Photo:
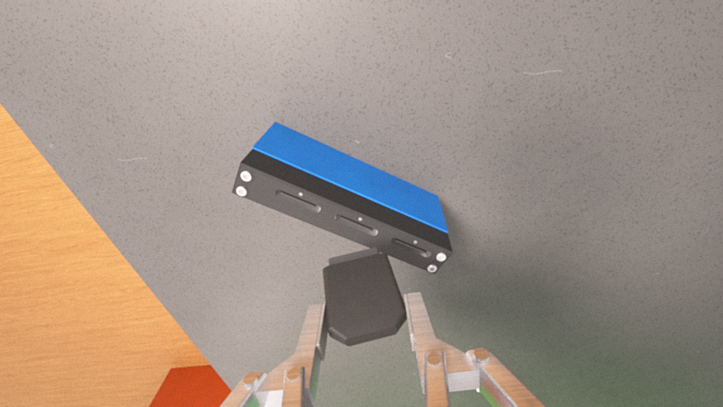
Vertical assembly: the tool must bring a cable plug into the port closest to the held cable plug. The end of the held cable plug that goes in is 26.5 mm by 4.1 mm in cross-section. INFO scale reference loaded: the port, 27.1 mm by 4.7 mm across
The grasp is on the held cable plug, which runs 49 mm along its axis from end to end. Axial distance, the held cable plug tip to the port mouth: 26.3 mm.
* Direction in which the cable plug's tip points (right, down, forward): [-0.17, -0.53, 0.83]
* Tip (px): [353, 255]
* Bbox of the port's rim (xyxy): [334, 214, 377, 235]
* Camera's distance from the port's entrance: 18.9 cm
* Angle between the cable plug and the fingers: 12 degrees
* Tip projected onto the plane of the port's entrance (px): [356, 225]
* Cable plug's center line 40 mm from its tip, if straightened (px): [346, 319]

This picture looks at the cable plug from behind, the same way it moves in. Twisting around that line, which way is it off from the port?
Counterclockwise.

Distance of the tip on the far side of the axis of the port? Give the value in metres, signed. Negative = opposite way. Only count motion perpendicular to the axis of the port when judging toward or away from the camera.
0.0001
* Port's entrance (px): [356, 225]
